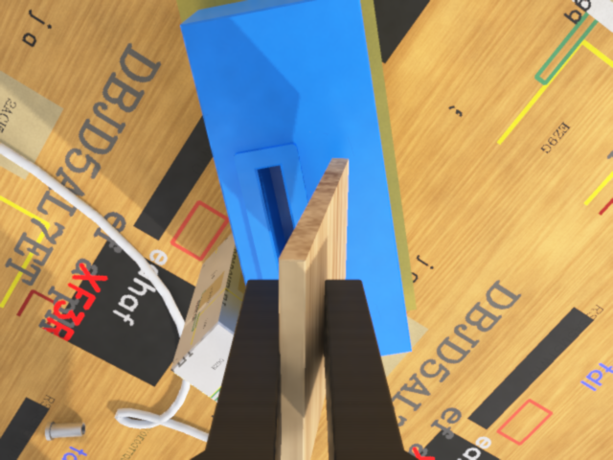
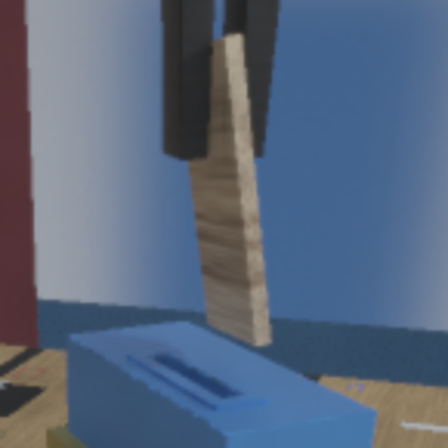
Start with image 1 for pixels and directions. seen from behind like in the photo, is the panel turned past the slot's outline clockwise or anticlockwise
clockwise

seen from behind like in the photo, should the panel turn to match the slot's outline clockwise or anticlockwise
anticlockwise

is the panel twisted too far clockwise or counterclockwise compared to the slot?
clockwise

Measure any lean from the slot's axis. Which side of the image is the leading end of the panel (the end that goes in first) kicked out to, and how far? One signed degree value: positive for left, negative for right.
-9°

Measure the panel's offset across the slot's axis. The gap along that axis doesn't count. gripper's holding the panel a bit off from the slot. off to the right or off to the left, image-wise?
to the right

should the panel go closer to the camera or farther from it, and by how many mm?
farther from the camera, 5.4 mm

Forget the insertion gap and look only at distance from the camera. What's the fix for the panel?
Move it away from the camera.

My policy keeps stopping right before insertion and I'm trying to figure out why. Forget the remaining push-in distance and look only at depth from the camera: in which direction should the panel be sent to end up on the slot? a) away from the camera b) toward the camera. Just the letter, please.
a

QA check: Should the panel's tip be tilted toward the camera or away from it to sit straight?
The tip should be tilted 6° toward the camera.

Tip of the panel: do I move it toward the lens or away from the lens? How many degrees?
Toward the lens, 6°
